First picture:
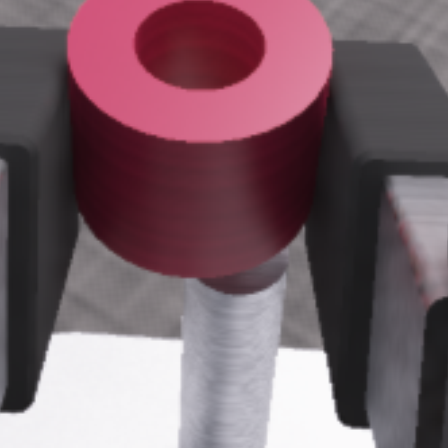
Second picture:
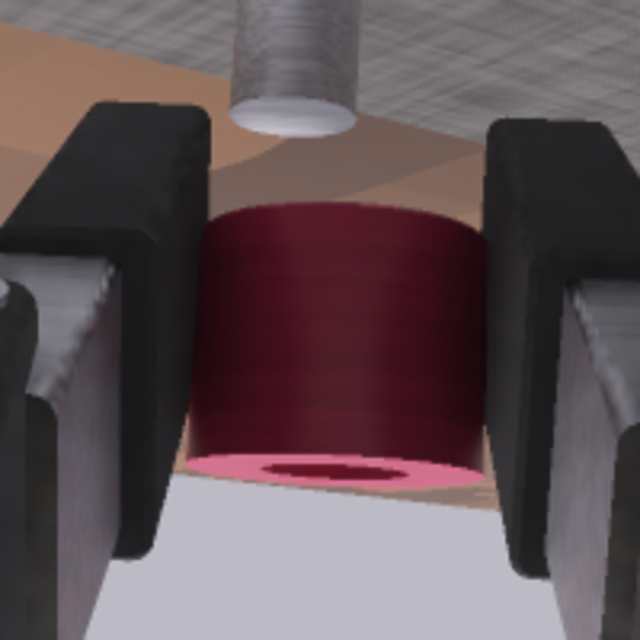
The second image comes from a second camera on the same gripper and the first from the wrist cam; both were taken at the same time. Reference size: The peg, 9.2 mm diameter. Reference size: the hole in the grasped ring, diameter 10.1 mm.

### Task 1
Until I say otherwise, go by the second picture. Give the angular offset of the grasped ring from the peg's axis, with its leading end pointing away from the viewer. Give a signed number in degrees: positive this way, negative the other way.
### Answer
0.0
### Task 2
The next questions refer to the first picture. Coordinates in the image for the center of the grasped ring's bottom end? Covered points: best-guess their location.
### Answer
(194, 183)
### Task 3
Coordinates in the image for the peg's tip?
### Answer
(237, 252)
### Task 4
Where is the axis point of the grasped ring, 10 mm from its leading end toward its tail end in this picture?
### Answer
(197, 101)
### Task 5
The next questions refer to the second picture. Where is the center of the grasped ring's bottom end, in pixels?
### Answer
(344, 237)
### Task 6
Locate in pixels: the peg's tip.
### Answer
(292, 117)
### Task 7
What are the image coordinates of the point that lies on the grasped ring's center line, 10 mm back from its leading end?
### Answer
(338, 378)
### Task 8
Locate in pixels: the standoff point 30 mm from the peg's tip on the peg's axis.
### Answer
(270, 546)
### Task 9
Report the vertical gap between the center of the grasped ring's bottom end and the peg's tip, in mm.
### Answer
9
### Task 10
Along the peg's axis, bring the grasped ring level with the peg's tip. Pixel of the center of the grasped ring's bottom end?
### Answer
(349, 121)
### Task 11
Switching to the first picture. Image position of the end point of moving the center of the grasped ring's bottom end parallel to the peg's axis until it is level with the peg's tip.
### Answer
(191, 246)
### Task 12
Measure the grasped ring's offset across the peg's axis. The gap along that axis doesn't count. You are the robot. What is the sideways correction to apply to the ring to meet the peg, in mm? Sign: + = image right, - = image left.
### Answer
+4 mm
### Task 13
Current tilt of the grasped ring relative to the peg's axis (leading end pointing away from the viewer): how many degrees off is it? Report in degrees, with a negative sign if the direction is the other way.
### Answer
0.0
